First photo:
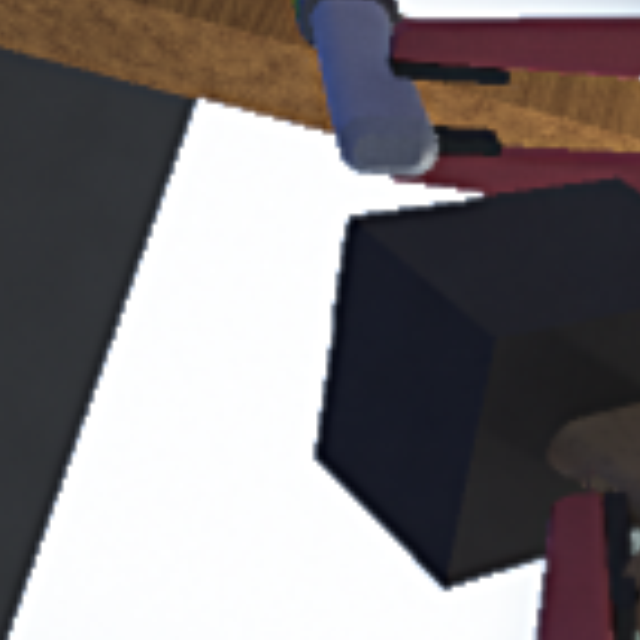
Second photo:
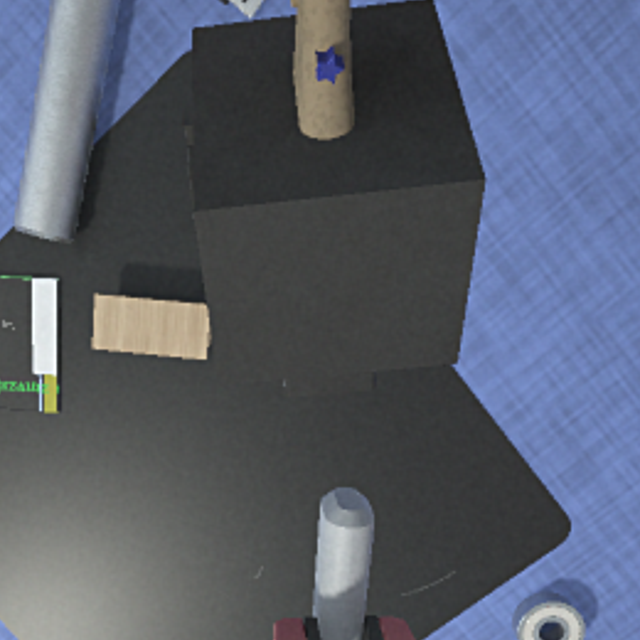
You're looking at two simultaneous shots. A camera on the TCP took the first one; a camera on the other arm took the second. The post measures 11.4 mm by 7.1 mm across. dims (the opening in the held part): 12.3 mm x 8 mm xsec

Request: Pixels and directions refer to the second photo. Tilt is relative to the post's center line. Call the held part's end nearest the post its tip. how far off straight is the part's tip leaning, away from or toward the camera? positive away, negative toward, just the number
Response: +29°

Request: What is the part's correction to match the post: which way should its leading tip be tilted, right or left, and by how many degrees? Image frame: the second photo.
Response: Left, 3 degrees

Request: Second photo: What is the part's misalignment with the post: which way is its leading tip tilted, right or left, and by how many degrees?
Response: Right, 3 degrees
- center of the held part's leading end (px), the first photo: [402, 258]
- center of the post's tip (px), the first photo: [389, 151]
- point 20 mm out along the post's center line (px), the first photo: [407, 211]
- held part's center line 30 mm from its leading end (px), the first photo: [583, 411]
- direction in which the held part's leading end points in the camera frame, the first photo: [-0.61, -0.51, 0.61]
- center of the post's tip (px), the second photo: [348, 498]
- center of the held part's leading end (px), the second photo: [325, 350]
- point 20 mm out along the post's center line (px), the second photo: [360, 359]
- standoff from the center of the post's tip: 21.1 mm
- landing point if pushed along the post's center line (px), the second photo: [315, 497]
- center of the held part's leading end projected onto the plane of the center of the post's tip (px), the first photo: [383, 190]

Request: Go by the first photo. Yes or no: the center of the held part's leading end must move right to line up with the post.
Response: yes

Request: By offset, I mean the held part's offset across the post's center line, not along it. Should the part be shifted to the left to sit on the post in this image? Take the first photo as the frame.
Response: No

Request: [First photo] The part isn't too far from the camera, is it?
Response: Yes, it is.

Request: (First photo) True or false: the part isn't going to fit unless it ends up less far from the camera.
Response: True
